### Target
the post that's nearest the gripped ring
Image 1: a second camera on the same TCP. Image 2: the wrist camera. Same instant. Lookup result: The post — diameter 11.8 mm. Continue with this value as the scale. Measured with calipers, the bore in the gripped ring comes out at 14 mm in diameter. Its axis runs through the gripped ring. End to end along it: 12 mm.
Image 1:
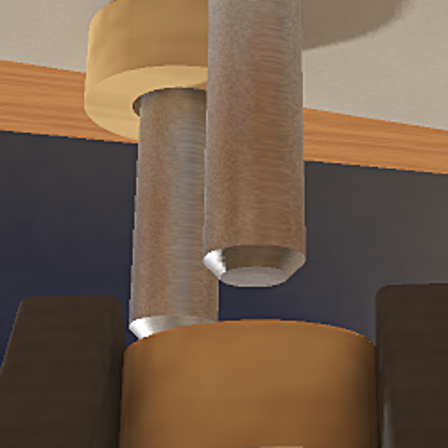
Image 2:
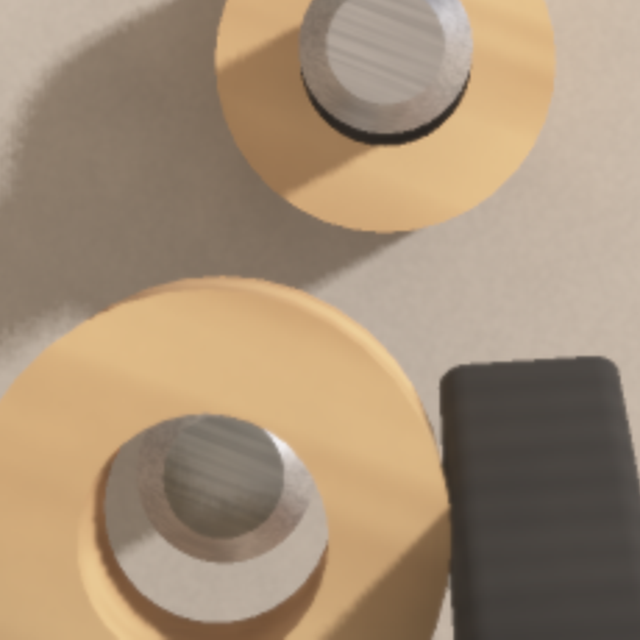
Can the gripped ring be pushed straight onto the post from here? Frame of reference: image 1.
Yes. It's lined up and straight, so push it straight on.
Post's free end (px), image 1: [254, 277]
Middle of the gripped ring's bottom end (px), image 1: [251, 352]
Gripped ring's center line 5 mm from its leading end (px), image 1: [250, 398]
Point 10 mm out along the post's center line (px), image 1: [254, 365]
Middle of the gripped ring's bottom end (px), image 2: [219, 504]
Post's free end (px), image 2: [223, 476]
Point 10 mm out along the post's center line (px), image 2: [212, 501]
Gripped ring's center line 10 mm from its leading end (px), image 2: [206, 533]
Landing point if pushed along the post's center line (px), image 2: [228, 482]
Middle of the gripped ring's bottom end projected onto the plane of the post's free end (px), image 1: [251, 276]

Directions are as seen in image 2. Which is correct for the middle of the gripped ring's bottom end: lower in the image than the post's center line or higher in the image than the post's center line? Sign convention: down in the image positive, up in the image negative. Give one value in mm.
0

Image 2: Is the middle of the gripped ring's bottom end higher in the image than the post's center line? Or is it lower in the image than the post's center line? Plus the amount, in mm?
0 mm
